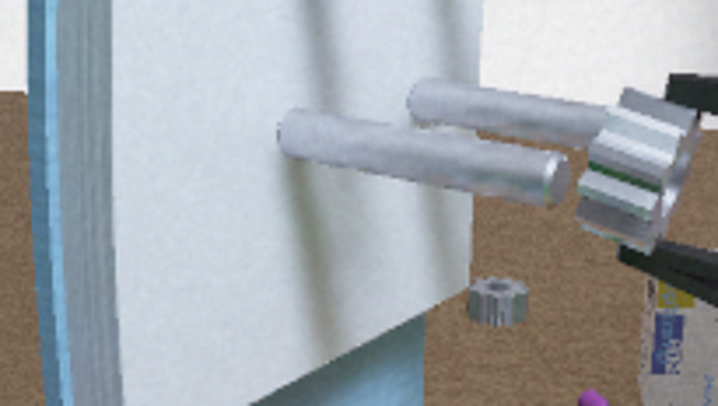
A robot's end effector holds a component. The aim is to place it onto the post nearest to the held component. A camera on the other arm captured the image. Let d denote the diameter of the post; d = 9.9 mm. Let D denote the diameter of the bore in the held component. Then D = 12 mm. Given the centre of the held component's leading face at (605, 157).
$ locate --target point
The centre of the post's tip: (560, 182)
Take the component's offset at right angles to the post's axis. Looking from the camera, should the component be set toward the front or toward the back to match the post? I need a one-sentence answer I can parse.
It should be set toward the front.
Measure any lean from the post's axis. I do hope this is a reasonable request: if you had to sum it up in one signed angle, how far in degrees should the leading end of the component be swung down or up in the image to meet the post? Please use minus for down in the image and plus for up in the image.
-9.9°
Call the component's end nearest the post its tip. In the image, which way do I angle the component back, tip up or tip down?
Tip down
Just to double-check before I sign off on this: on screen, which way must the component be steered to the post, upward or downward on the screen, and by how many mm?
Downward, 5.7 mm
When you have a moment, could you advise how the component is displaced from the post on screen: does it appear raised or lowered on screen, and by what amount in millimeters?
Raised, 5.7 mm
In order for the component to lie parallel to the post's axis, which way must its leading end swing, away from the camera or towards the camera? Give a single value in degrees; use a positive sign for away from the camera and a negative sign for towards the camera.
9.1
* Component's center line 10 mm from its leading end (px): (658, 176)
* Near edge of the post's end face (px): (550, 180)
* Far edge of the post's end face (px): (569, 183)
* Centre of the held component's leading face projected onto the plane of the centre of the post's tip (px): (572, 151)
